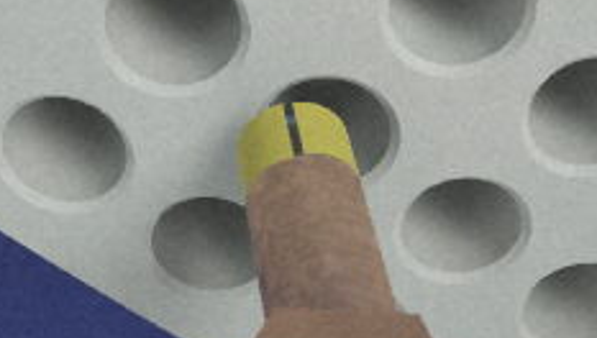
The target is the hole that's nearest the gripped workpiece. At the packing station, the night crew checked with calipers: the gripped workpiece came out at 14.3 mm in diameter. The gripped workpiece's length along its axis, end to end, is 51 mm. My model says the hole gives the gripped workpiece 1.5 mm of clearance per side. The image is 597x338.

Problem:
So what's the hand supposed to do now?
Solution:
Tilt the gripped workpiece's rear end 8.7° left and 5.3° closer to the camera, pivoting on its leading end. Move the gripped workpiece 4 mm right and 1 mm farther from the camera. Then slide it straight in.
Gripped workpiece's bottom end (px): (292,144)
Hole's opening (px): (325,139)
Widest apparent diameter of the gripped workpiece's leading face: 112 px
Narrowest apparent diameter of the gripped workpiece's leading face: 84 px
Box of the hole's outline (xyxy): [259, 83, 391, 191]
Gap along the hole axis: 3 mm
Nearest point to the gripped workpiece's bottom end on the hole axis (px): (326,151)
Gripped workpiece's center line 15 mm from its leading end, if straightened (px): (290,218)
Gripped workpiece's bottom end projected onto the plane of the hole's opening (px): (292,131)
